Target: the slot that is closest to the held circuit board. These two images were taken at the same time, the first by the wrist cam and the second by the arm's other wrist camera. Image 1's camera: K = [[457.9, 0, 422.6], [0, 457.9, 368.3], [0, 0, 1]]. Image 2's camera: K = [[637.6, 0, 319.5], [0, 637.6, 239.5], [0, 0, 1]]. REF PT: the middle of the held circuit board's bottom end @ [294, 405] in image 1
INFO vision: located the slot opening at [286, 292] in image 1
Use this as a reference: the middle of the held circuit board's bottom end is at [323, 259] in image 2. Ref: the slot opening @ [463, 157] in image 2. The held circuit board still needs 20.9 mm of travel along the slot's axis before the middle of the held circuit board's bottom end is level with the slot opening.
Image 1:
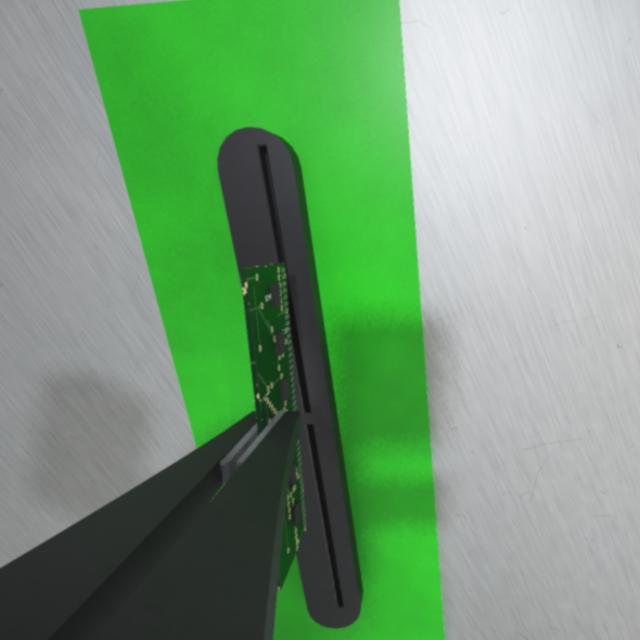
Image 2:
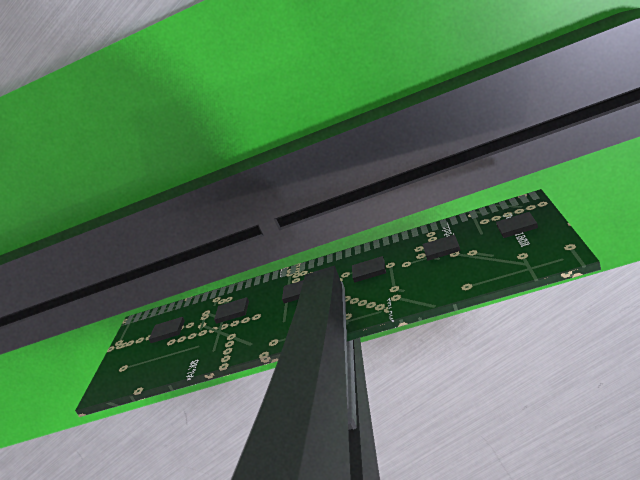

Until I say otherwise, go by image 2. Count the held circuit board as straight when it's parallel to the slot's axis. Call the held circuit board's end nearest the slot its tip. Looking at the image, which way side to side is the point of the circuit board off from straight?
Left

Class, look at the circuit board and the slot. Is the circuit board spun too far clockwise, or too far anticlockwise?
clockwise

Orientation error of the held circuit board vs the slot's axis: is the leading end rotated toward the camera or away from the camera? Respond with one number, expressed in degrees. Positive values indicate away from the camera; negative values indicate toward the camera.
0.7

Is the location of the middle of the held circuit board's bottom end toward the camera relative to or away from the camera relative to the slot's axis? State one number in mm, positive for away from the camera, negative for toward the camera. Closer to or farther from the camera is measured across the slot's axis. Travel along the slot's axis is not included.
13.4

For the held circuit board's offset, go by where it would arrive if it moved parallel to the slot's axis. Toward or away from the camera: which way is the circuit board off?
Away from the camera

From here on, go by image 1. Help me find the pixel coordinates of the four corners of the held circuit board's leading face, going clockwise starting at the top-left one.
[280, 270], [285, 270], [306, 521], [302, 521]

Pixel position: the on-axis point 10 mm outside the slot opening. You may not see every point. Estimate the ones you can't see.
[277, 298]

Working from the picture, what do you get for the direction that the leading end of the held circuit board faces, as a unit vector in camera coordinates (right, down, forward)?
[0.00, -0.27, 0.96]

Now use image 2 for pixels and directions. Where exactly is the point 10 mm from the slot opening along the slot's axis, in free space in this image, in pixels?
[469, 173]

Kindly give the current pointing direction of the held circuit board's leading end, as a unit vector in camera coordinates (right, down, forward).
[0.02, -0.44, 0.90]

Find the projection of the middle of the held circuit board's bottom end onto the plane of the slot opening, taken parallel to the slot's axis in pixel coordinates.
[330, 217]

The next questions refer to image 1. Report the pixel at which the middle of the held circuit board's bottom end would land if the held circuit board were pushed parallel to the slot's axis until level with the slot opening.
[309, 382]

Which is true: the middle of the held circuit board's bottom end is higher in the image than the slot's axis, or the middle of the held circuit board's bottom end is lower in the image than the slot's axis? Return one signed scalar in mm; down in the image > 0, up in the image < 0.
33.2

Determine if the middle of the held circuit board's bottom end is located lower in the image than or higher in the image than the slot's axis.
lower
